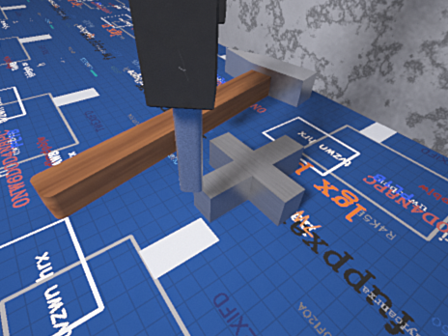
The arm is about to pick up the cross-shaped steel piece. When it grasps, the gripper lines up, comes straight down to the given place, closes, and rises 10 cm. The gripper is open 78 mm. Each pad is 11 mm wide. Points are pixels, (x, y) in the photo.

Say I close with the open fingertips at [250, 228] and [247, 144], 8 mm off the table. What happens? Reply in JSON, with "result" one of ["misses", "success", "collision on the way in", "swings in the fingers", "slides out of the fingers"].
{"result": "success"}
